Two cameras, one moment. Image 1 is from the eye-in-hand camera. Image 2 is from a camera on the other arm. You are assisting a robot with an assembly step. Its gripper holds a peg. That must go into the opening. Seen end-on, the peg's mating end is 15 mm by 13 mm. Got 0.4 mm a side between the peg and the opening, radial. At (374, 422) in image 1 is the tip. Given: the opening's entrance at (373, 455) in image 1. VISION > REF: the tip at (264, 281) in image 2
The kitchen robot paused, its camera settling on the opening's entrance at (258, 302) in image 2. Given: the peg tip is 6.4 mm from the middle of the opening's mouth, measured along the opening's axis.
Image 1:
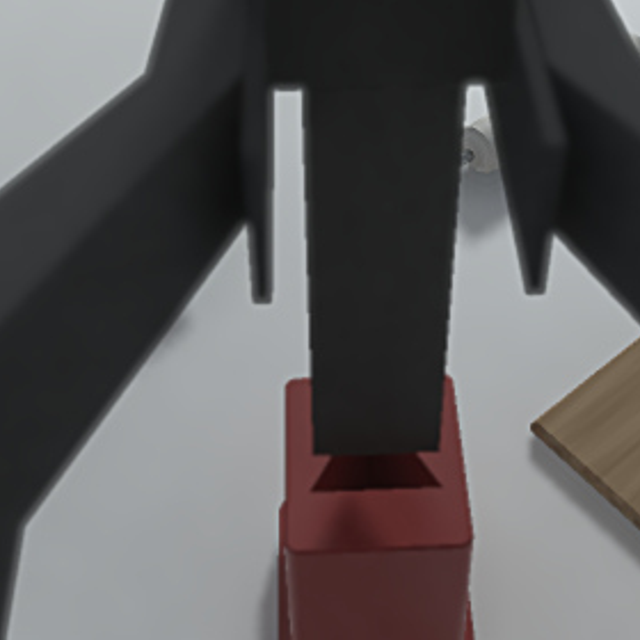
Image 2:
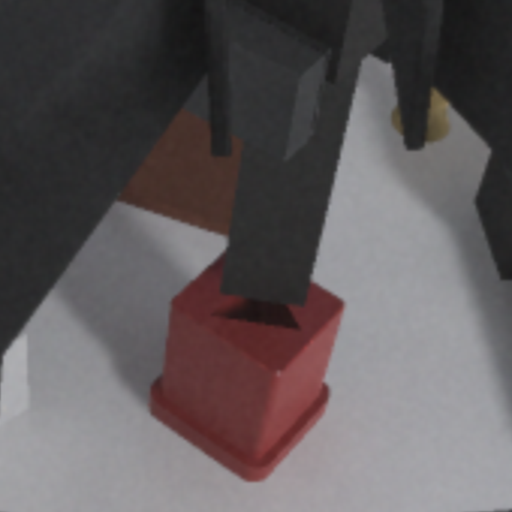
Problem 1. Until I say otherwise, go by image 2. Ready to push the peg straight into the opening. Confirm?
Yes. It's lined up and straight, so guide it straight in.
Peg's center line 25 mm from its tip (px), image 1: (376, 282)
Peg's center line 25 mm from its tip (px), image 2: (283, 187)
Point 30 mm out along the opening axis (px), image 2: (281, 191)
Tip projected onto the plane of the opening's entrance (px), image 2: (260, 303)
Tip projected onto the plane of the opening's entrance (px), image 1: (373, 454)
